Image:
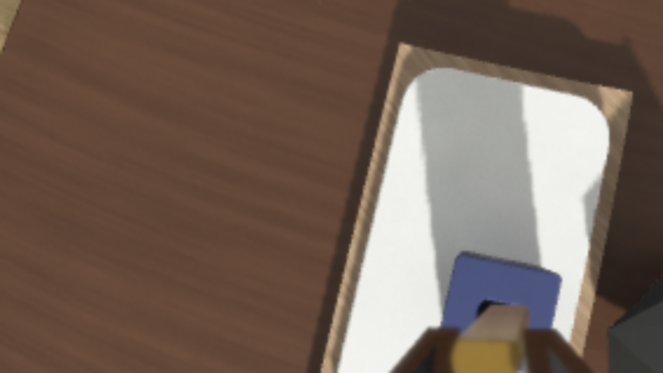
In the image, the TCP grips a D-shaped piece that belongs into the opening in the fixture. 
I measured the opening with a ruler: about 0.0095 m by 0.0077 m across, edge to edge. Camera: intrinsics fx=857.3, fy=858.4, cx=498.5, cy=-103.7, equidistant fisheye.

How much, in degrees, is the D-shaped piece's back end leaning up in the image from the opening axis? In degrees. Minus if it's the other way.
1
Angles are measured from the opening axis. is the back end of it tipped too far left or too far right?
left
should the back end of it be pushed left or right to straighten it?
right
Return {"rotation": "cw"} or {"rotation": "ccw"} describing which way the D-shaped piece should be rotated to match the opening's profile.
{"rotation": "cw"}
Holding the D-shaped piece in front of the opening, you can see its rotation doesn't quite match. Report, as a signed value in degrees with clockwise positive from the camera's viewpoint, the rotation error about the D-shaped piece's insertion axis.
-11 degrees
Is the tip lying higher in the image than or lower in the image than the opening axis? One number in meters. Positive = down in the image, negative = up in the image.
-0.0008
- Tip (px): (508, 316)
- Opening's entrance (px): (498, 315)
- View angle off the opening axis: 6°
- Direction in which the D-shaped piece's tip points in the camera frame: [0.05, 0.41, 0.91]
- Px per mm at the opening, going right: 4.8
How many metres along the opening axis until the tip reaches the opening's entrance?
Hard to tell from nearly end-on: about 0.0000 to 0.0190 m. A side view would help.
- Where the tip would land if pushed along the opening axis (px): (506, 312)
